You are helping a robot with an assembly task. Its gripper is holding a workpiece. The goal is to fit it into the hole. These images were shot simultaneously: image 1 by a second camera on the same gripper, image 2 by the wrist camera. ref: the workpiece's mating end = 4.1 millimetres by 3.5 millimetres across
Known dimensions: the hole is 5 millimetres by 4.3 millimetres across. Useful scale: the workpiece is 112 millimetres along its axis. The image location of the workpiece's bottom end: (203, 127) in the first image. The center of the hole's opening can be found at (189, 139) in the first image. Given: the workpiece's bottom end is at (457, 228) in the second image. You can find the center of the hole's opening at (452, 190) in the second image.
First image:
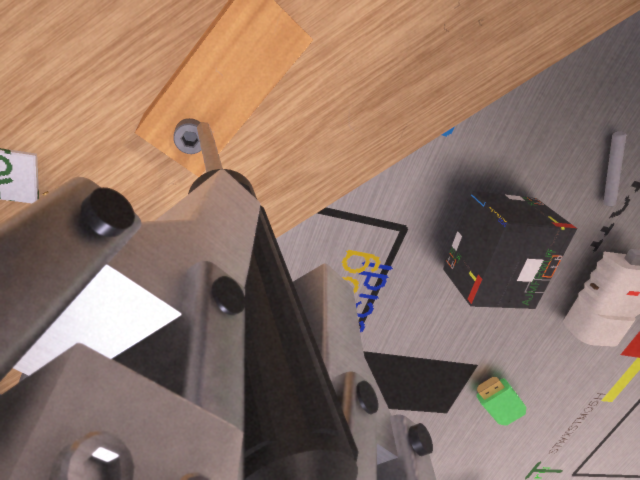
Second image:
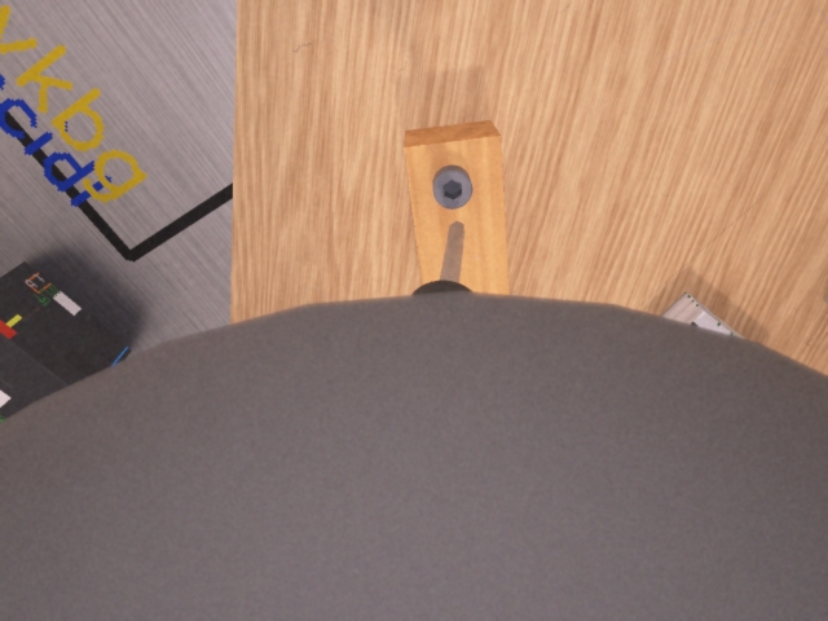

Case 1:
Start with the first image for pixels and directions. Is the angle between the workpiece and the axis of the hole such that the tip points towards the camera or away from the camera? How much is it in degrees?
Towards, 2 degrees

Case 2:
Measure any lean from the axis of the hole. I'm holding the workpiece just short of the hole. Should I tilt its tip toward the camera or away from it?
Away from the camera.

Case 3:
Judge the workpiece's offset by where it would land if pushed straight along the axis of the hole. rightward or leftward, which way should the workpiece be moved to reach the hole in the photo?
leftward

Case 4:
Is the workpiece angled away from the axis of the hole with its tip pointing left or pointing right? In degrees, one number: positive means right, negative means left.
-7

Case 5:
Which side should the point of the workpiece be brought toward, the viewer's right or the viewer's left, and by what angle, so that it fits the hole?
The viewer's right, 7°

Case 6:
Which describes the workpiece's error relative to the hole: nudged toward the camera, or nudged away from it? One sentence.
It's nudged toward the camera.

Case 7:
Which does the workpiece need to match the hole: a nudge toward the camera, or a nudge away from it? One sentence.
It needs a nudge away from the camera.
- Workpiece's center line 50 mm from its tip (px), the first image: (225, 214)
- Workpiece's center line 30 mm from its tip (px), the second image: (449, 283)
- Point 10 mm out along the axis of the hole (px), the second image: (455, 202)
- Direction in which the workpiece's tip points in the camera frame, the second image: [0.12, -0.49, 0.86]
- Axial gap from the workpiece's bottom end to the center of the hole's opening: 6.7 mm
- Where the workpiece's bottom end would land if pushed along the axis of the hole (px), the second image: (455, 219)
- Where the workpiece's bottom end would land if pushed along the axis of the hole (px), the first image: (204, 121)
